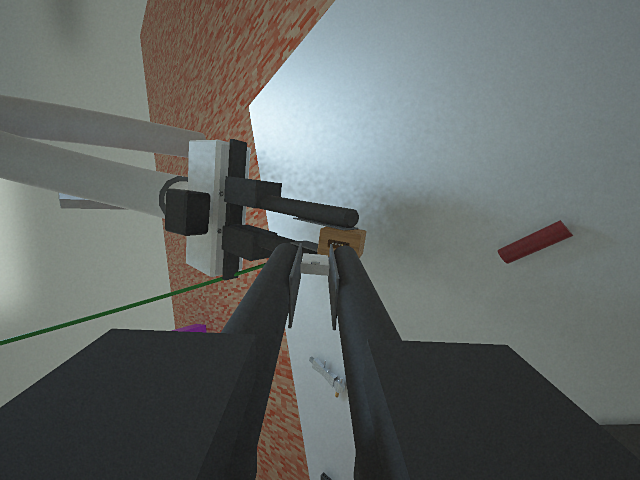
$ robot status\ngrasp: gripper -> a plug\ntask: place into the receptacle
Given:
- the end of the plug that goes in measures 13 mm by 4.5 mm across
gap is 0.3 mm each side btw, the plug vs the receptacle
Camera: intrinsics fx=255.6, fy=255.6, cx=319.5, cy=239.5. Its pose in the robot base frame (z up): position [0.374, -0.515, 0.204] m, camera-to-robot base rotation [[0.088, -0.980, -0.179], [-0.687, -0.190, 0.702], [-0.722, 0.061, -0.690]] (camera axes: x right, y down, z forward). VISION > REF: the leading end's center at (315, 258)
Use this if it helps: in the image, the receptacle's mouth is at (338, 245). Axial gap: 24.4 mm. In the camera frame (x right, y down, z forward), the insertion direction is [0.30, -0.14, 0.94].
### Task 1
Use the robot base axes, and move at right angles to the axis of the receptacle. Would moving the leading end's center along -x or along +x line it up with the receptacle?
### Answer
+x
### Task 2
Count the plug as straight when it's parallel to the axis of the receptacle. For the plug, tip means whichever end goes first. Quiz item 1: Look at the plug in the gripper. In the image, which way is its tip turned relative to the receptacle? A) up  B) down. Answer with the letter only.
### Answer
A
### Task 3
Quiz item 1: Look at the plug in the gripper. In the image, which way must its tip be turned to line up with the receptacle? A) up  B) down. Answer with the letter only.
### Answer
B
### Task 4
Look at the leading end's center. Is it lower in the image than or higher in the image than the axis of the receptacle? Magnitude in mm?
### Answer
lower, 3 mm
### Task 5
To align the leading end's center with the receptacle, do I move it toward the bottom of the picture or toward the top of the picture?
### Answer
up
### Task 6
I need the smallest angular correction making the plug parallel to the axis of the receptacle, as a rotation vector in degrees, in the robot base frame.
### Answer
[-18, 2, 1]
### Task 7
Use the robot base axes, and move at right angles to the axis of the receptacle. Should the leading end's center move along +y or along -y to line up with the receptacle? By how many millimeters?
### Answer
-y, 5 mm
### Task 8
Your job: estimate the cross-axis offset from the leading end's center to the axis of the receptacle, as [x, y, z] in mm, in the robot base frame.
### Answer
[3.9, -5.3, -2.9]
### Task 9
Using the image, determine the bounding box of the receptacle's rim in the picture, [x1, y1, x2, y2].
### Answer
[327, 239, 349, 251]
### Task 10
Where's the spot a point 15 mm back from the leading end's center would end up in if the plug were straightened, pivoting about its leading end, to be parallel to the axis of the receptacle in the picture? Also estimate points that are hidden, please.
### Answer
(305, 265)
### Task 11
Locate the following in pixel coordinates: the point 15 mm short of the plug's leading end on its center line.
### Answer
(314, 267)
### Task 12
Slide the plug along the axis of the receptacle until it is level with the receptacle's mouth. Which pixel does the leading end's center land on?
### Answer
(328, 249)
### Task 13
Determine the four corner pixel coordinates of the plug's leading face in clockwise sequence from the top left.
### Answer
(303, 253), (328, 255), (327, 263), (302, 261)
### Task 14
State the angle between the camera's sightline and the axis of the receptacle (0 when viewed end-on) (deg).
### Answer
17°
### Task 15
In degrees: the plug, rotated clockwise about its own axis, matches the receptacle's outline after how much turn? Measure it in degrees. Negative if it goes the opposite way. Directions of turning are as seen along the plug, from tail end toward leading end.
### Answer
2
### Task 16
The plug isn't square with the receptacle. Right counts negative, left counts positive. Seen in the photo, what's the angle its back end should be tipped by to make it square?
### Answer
18°
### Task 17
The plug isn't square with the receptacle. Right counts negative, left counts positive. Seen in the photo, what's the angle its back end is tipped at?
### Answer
-18°
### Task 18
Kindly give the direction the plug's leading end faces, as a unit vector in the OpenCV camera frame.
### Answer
[0.00, -0.22, 0.97]
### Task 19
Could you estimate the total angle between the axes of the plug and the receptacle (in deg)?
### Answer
18°
